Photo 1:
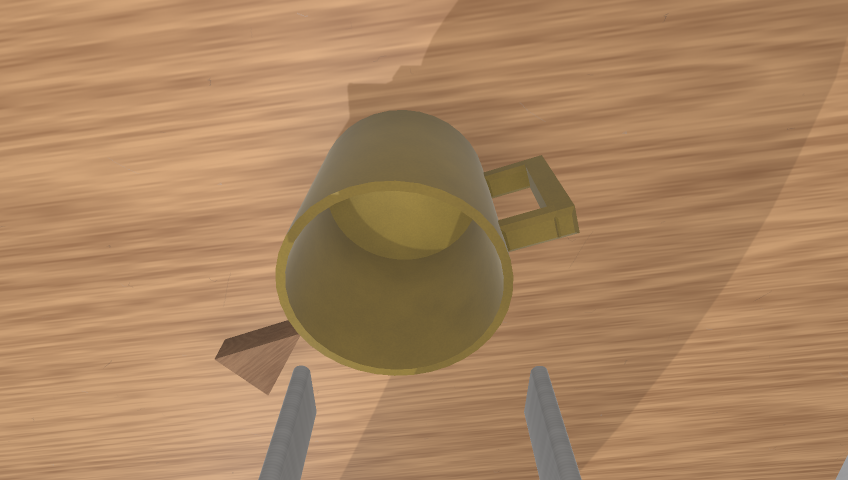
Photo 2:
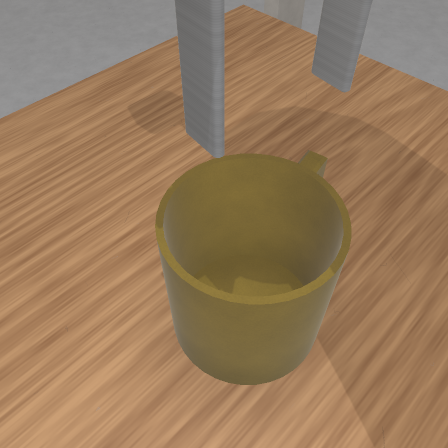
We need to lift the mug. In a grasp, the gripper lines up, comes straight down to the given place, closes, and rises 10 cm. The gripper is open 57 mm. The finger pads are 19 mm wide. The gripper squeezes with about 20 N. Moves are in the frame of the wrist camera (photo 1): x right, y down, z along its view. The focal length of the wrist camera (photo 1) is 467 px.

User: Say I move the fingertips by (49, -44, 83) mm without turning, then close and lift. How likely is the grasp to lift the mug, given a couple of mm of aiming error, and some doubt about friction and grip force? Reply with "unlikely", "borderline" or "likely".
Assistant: likely

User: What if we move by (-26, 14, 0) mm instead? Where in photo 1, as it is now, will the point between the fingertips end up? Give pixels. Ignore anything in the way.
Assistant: (321, 442)

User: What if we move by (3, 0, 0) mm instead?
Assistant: (431, 389)

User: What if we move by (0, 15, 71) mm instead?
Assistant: (421, 371)
